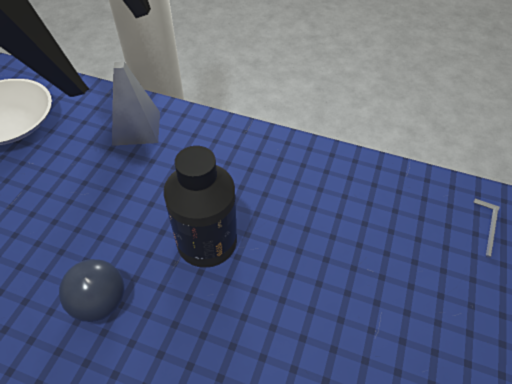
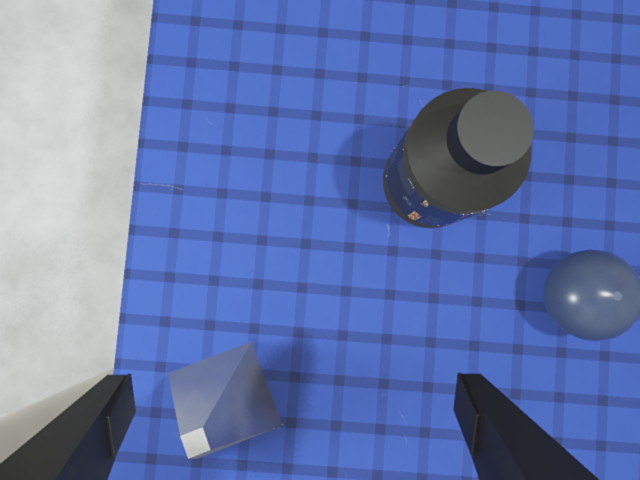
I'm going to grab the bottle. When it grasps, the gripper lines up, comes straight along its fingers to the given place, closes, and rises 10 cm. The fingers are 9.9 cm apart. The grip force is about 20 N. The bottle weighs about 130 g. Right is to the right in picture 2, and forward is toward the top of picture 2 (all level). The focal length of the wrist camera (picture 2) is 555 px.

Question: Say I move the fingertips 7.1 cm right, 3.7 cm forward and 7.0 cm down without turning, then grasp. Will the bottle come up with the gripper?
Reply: No

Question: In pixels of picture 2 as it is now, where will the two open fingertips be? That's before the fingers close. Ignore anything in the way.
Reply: [346, 274] and [569, 274]

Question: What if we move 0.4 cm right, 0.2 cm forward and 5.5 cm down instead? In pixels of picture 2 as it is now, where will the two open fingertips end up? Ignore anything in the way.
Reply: [184, 360] and [427, 360]
